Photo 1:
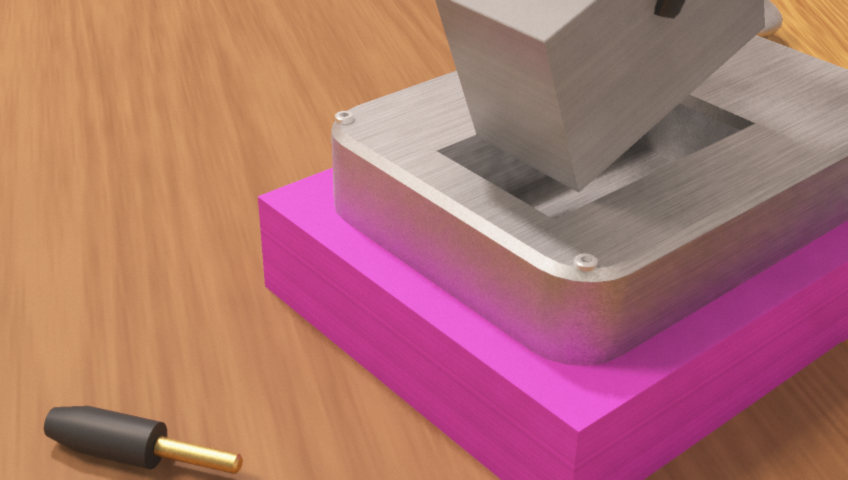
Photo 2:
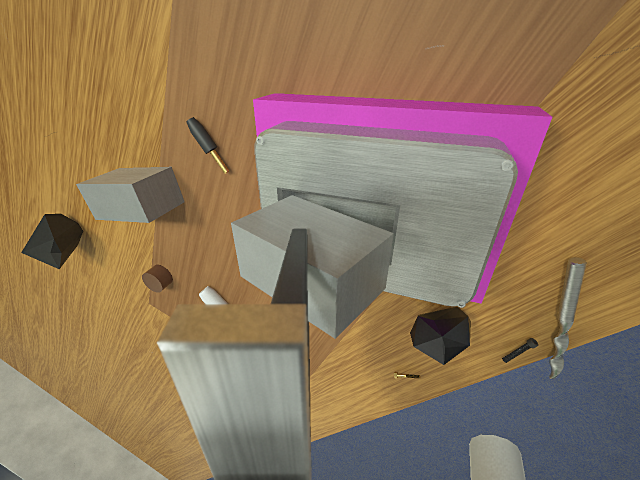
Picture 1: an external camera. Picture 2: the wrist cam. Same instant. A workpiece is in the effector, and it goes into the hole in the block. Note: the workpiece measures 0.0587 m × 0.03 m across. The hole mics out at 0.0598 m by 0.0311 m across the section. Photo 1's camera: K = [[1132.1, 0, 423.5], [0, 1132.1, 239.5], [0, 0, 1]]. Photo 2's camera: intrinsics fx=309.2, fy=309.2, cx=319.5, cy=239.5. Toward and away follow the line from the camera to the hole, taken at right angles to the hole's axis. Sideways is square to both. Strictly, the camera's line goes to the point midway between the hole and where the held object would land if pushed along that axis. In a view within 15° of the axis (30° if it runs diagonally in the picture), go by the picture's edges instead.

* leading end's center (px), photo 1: [620, 82]
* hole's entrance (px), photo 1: [599, 136]
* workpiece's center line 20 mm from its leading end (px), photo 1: [607, 7]
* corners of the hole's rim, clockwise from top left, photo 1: [449, 151], [636, 75], [742, 122], [554, 211]
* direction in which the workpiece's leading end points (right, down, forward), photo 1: [0.25, 0.66, 0.71]
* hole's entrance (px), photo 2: [334, 226]
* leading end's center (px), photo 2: [336, 239]
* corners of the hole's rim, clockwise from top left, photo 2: [280, 191], [395, 208], [387, 261], [284, 241]
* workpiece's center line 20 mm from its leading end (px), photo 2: [309, 257]
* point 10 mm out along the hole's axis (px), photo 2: [327, 235]
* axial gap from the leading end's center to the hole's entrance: 11.4 mm
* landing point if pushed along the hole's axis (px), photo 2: [343, 228]
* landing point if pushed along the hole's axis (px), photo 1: [615, 129]
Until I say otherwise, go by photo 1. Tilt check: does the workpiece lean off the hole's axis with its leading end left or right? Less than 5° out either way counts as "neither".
right
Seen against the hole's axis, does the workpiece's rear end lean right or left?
left
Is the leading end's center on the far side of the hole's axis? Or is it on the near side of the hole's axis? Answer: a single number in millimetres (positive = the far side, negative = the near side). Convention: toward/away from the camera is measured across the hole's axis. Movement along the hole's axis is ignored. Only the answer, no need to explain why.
3.9
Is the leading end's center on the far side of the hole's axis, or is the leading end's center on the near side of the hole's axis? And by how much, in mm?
far side, 3.9 mm
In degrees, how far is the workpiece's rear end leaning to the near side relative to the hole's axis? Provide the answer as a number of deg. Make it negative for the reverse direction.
16.3
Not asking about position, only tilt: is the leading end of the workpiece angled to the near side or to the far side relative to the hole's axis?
far side
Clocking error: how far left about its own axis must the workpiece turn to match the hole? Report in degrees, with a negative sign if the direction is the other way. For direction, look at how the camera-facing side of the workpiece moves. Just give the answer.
0.0
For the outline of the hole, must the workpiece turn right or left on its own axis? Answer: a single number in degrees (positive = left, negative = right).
0.0
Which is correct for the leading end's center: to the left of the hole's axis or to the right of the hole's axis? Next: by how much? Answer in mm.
right, 3.2 mm
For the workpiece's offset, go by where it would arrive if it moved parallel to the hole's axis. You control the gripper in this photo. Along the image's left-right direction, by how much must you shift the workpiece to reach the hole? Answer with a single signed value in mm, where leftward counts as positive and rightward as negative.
+3.2 mm
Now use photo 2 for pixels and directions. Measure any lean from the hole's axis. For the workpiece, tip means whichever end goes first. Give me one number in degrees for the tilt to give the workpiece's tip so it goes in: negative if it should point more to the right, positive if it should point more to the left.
+18.3°
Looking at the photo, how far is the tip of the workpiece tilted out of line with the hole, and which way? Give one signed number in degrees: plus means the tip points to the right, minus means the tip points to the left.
18.3°
